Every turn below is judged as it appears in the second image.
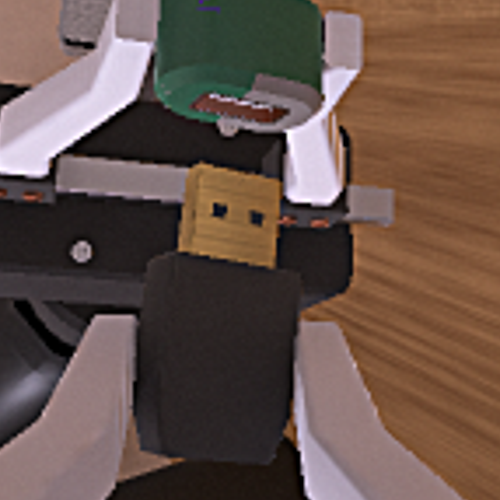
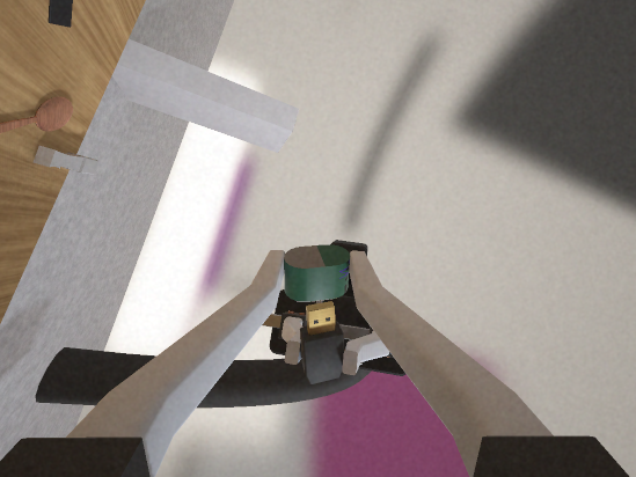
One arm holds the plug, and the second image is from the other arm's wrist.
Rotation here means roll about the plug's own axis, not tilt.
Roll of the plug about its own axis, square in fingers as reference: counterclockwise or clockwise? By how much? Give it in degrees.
25° counterclockwise

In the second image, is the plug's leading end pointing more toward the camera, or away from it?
toward
